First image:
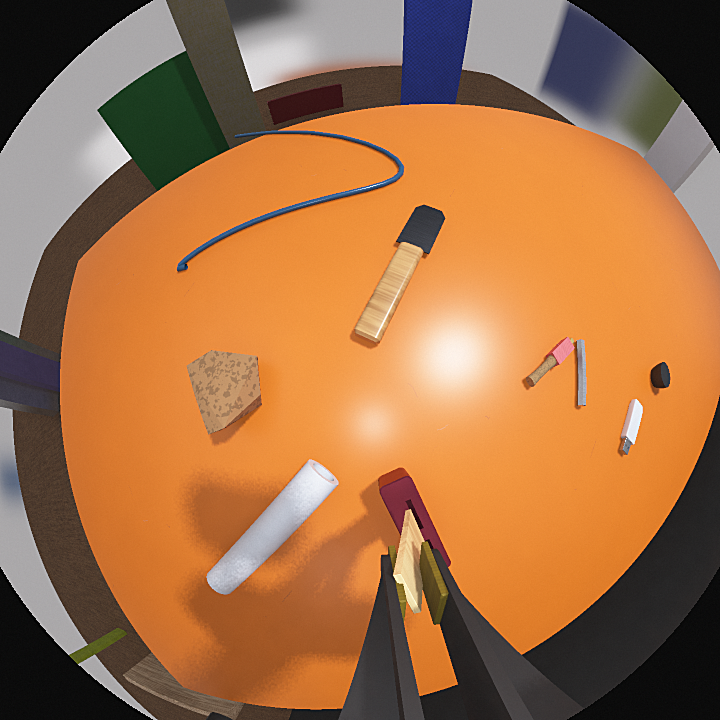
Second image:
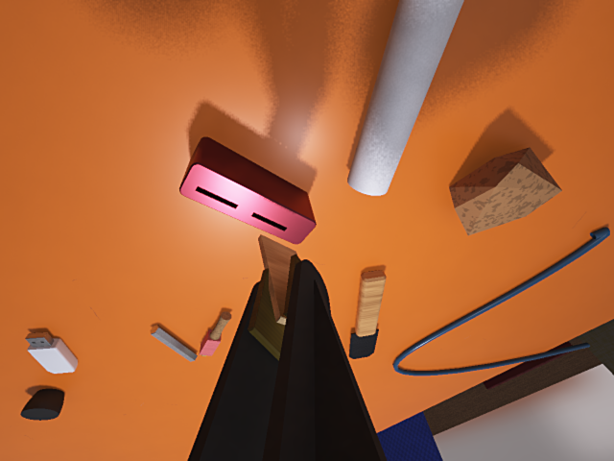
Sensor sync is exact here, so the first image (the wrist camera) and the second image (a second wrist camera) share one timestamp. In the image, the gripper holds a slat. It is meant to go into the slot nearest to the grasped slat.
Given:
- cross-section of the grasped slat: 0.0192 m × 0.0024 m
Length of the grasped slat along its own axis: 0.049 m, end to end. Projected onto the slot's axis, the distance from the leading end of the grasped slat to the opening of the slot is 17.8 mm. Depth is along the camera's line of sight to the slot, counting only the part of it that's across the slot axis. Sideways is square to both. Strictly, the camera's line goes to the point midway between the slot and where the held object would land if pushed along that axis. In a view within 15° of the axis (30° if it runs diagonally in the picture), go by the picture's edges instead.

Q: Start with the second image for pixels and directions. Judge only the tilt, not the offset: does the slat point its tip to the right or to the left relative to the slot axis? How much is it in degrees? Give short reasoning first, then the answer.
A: Tip at (277, 244)
20 mm back along its center line: (286, 271)
If it were straight, that would be at (280, 278)
The difference has a component of 5.7 px to the right
At about 2.56 px/mm, that's 5.7 / 2.56 = 2.2 mm
Its rear end leans asin(2.2 / 20) = 6° that way, so its tip points to the left
Answer: Left, 6°
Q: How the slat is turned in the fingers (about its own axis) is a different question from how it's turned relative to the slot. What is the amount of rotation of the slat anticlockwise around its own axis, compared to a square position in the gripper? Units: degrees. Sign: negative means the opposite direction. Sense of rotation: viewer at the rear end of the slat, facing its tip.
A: 21
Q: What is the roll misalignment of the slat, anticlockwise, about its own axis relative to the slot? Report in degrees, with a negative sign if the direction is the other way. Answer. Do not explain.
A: -2
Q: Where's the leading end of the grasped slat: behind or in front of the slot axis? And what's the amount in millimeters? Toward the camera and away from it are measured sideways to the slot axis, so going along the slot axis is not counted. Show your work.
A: The second image: tip at (277, 244), slot at (269, 222)
The first image: tip at (415, 526), slot at (414, 514)
Let g be the gap along the axis, d the offset away from the second image's camera, and s the offset to the right in the second image
s ≈ 2.7 mm
In the second image it looks 10.4 mm out along the axis: 0.61 g + 0.79 d - 0.01 s = 10.4
In the first image it looks 5.1 mm out along the axis: 0.38 g - 0.54 d - 0.75 s = 5.1
Solving: g = 17.9 mm, d = -0.6 mm
Answer: In front, 0.6 mm
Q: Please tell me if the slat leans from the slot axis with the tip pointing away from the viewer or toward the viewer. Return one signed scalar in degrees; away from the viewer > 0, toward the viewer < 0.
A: 11
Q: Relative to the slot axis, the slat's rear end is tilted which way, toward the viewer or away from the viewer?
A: Toward
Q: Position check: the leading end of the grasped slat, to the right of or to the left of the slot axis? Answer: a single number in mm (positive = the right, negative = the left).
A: 2.7
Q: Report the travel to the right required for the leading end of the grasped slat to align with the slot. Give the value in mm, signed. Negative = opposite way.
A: -2.7
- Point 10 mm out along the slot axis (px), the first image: (418, 521)
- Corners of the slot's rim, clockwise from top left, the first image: (405, 501), (410, 499), (423, 527), (419, 530)
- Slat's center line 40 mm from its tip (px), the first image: (409, 578)
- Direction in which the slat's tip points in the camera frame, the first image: [0.23, 0.14, 0.96]
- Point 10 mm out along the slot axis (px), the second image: (270, 235)
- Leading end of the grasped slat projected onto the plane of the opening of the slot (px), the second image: (275, 220)
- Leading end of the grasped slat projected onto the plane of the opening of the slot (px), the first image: (409, 513)
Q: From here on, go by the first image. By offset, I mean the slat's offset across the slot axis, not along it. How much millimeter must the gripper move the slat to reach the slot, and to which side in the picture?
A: 2.1 mm to the right
